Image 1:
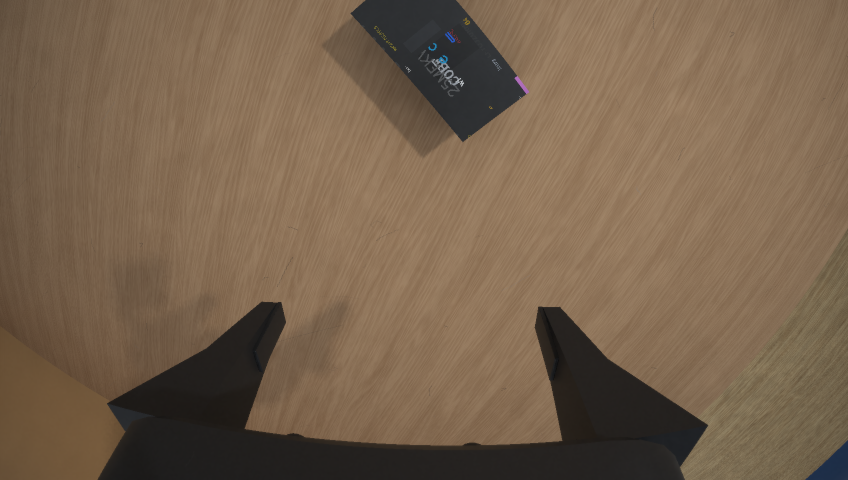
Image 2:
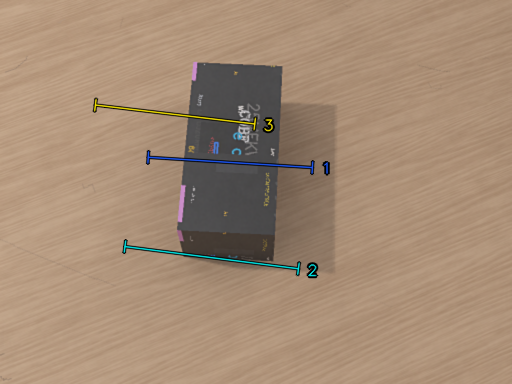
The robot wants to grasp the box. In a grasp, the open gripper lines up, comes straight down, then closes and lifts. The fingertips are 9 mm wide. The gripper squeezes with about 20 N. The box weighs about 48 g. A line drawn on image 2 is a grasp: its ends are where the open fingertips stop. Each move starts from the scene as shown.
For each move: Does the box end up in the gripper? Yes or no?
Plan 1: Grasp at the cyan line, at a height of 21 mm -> No
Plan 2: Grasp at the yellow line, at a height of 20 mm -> No
